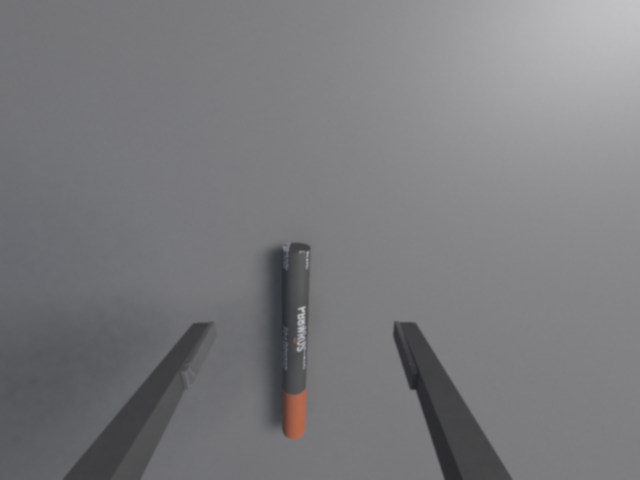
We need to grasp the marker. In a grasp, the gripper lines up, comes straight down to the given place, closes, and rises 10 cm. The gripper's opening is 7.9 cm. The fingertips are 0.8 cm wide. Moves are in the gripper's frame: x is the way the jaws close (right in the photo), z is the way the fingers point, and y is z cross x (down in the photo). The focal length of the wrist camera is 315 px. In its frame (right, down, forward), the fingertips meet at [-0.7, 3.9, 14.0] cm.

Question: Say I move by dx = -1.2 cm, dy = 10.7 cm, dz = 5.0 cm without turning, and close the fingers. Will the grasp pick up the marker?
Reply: Yes.

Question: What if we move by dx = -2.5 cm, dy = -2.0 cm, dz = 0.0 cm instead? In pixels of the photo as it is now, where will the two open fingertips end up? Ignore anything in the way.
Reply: [153, 289] and [338, 288]

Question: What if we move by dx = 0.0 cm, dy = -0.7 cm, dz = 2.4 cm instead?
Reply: [229, 287] and [384, 287]

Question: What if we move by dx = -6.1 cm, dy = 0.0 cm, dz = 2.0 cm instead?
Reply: [109, 304] and [263, 304]

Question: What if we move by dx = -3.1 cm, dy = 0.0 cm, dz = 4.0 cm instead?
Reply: [184, 286] and [323, 285]
